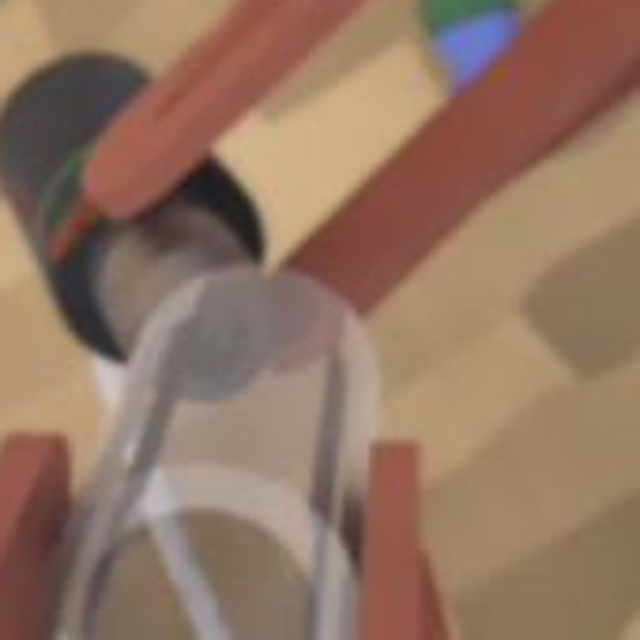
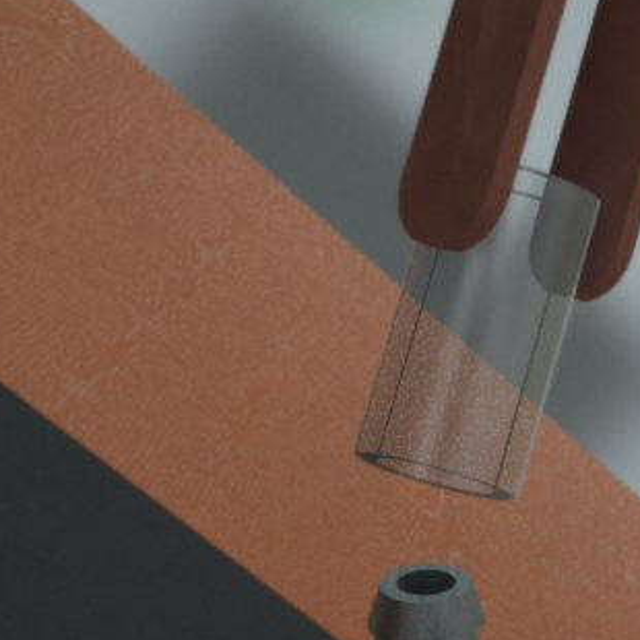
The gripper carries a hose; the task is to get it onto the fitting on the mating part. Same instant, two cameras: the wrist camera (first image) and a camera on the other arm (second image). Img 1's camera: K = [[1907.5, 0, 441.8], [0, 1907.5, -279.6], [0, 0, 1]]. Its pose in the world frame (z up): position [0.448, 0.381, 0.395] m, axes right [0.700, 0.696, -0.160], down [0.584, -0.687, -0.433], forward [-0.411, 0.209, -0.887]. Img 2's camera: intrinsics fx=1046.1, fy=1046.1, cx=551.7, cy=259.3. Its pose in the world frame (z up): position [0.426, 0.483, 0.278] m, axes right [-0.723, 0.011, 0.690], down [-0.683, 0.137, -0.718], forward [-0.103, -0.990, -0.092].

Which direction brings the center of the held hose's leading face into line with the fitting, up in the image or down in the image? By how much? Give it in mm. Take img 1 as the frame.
Down, 2 mm
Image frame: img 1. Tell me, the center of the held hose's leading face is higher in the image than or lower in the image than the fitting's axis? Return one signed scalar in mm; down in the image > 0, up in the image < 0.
-2
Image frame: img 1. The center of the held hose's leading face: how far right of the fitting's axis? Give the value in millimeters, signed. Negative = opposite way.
0
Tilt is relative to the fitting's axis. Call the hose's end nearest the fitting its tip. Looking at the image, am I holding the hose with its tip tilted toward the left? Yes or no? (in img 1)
No
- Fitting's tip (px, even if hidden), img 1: (212, 341)
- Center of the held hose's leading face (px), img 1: (255, 386)
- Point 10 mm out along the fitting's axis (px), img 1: (241, 388)
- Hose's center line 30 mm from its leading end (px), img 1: (211, 573)
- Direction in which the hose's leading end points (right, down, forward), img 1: [-0.01, -0.05, 1.00]
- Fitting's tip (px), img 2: (426, 582)
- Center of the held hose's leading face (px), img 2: (435, 475)
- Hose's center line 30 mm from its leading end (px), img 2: (506, 230)
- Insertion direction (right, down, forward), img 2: [-0.02, 0.99, 0.14]
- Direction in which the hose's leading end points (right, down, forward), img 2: [-0.27, 0.96, -0.11]
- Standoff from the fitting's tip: 14 mm
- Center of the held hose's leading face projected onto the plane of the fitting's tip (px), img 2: (435, 586)
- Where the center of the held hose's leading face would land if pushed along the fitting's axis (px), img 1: (213, 322)
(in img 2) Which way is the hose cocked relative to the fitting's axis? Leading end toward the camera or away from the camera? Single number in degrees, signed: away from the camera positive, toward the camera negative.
-13
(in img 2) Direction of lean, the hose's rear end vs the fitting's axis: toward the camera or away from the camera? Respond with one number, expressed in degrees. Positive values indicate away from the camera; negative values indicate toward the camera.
13
